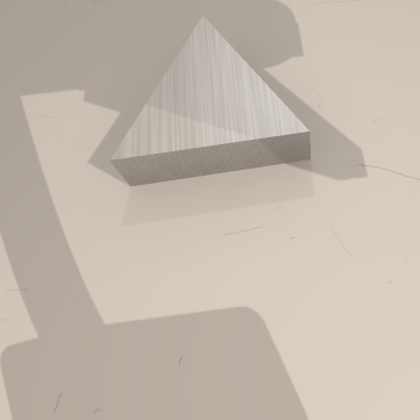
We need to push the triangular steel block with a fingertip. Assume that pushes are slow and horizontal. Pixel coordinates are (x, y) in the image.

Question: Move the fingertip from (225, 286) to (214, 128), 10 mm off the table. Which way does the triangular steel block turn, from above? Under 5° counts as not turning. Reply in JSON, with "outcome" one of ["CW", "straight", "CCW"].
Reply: {"outcome": "straight"}
